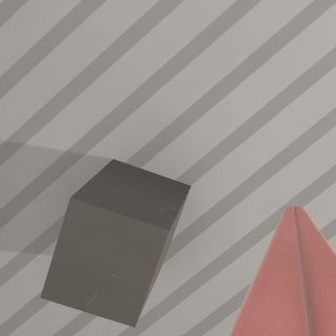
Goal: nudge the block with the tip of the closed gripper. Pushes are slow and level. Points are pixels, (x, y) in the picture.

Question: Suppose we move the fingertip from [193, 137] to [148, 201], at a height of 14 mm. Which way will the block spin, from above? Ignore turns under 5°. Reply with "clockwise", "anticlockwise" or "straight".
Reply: straight
